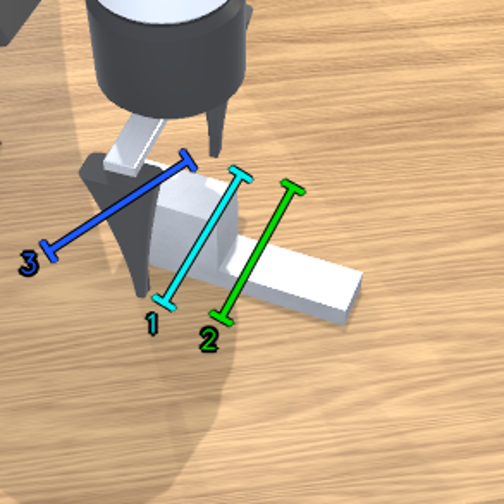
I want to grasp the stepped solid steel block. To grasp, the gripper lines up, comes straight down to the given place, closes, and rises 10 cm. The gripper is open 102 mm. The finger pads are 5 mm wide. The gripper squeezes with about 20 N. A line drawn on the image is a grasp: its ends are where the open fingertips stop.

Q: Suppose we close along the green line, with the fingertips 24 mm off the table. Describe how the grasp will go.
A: The fingers miss it, and close on air.
